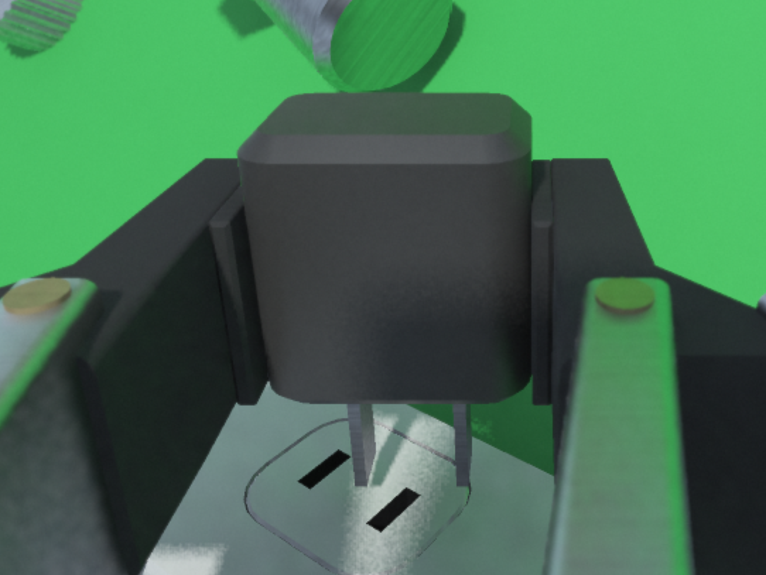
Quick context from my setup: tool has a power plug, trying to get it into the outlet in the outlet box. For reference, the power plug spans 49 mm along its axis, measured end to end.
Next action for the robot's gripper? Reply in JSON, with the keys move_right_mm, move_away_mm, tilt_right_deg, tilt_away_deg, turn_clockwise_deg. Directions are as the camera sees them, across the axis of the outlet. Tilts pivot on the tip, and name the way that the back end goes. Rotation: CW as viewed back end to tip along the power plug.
{"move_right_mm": -7.4, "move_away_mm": 2.4, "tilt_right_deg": 0, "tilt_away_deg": 0, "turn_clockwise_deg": 34}
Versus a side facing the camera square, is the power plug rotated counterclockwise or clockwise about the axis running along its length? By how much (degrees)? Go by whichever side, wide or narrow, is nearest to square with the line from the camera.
clockwise, 11 deg
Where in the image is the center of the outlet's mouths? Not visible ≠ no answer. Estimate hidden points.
(358, 488)
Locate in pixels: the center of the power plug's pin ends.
(415, 470)
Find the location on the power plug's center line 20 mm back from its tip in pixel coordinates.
(406, 338)
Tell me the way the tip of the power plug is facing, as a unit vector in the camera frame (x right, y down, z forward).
[0.00, 0.93, 0.36]
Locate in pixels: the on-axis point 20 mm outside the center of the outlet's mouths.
(345, 360)
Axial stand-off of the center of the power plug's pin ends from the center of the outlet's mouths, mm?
3.5 mm
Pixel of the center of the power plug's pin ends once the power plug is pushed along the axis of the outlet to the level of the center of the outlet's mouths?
(416, 491)
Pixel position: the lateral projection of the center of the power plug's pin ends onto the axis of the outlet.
(356, 466)
